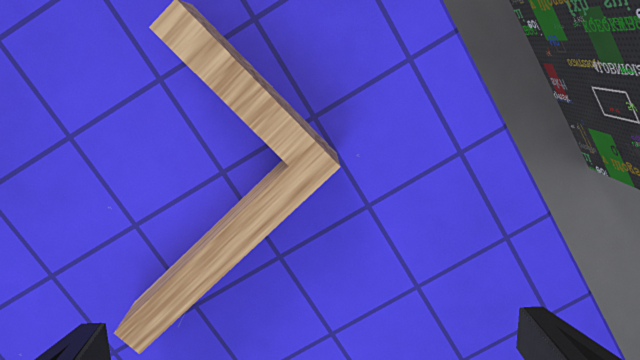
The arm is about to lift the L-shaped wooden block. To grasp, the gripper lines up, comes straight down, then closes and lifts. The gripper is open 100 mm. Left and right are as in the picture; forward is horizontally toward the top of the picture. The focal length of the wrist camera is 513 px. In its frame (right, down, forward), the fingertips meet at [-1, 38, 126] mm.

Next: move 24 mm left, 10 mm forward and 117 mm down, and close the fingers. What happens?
It's held firmly, and lifts cleanly.

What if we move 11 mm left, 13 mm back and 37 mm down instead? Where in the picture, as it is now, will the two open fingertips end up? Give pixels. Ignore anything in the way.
[120, 314] and [433, 302]

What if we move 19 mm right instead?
[187, 342] and [592, 326]

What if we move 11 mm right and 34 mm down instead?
[186, 280] and [508, 268]
